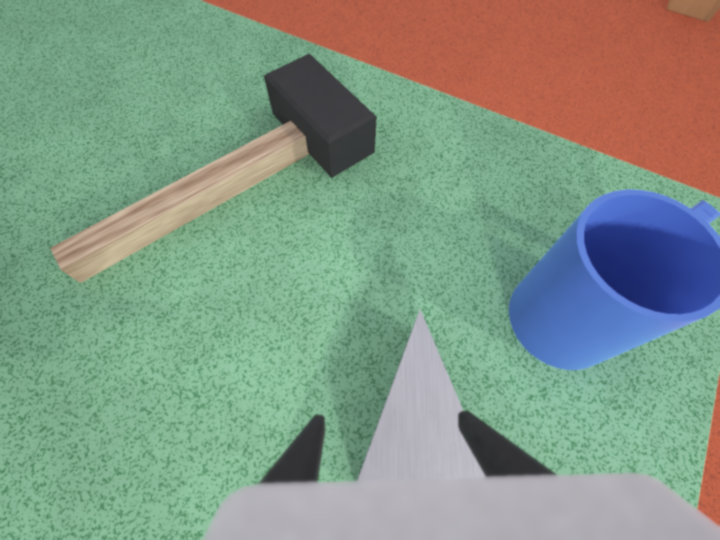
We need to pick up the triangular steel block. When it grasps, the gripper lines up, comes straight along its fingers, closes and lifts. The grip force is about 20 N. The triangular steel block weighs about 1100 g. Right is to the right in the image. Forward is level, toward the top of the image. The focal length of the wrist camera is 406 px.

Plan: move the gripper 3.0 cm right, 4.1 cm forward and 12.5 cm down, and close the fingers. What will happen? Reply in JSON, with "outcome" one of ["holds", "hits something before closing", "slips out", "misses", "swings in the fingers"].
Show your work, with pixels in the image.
Open fingertips: (387, 376) and (454, 374)
Their height above the table: 0.9 cm
Way in: a finger hits the triangular steel block at (390, 401).
Answer: {"outcome": "hits something before closing"}
